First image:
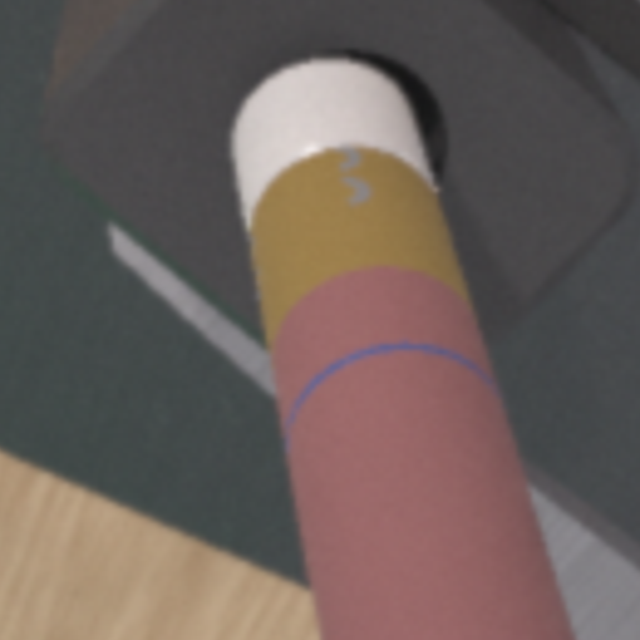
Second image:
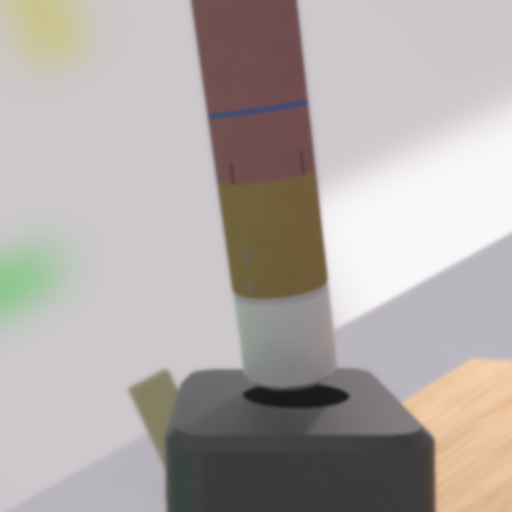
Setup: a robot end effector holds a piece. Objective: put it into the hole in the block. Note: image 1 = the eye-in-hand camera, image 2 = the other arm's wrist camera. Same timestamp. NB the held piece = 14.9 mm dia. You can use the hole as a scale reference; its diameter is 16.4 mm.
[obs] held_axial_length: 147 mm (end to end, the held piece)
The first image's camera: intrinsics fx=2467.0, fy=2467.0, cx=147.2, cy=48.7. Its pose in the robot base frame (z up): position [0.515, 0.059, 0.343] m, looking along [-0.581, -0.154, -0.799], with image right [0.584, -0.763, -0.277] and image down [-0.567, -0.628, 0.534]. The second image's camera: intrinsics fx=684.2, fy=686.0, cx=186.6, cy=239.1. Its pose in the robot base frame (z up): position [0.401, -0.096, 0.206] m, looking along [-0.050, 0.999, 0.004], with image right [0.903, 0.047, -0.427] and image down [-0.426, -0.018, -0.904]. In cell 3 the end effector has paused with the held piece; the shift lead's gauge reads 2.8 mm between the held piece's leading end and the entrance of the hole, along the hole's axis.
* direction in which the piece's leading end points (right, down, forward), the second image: [0.15, 0.97, 0.21]
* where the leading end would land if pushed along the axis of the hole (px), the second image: (291, 390)
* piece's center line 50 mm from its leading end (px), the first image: (416, 518)

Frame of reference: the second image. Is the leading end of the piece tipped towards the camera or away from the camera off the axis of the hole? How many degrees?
away, 12 degrees
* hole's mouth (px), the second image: (295, 394)
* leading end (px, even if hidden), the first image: (322, 135)
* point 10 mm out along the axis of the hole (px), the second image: (294, 329)

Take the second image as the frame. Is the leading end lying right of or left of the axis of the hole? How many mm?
left, 0.6 mm

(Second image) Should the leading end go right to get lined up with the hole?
yes
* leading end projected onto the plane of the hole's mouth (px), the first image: (320, 125)
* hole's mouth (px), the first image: (350, 144)
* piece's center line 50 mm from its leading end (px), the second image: (249, 48)
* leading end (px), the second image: (291, 372)

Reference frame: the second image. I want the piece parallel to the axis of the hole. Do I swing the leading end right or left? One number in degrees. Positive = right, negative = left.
-6

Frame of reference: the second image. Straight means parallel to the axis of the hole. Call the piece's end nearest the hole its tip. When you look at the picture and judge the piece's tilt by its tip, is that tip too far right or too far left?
The tip is too far right.

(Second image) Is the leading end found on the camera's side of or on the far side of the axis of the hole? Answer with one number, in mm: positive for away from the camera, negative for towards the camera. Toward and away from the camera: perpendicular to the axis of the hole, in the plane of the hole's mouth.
+2.9

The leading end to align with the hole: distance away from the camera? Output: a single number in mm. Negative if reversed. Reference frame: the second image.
-2.9
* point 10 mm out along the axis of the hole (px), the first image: (357, 181)
